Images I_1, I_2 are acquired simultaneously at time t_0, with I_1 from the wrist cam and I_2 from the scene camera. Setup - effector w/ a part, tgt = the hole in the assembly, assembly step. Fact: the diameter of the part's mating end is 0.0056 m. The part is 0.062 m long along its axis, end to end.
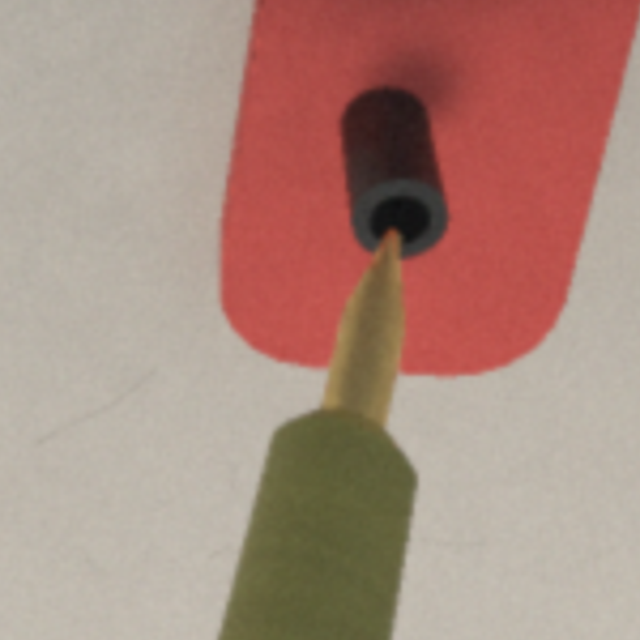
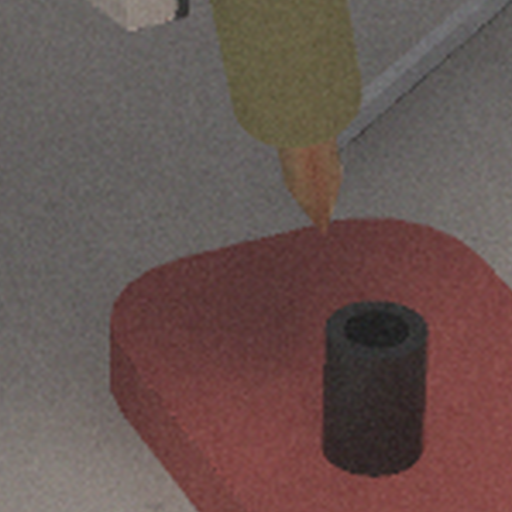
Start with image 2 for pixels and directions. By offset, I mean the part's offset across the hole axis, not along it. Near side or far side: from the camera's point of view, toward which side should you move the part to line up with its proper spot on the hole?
Near side
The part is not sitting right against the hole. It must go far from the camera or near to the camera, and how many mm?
Near to the camera, by 4.3 mm.
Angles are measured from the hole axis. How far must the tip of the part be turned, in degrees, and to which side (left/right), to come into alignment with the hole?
7 degrees, left
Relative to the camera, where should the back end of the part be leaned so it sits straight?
Away from the camera
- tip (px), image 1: [393, 233]
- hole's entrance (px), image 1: [400, 220]
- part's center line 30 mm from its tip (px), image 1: [314, 598]
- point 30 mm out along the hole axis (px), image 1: [448, 511]
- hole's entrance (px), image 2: [376, 329]
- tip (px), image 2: [323, 229]
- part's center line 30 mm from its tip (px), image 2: [285, 30]
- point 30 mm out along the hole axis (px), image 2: [386, 62]
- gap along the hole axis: 8.5 mm
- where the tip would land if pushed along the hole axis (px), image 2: [321, 302]
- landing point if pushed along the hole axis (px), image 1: [382, 166]
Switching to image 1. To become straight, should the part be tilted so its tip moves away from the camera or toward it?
It should be tilted so its tip moves away from the camera.
